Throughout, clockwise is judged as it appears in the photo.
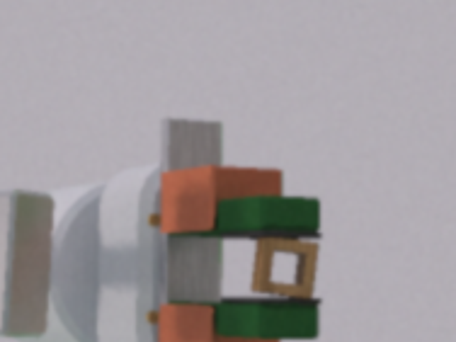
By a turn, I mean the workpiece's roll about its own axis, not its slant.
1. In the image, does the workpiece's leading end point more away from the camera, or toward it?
toward
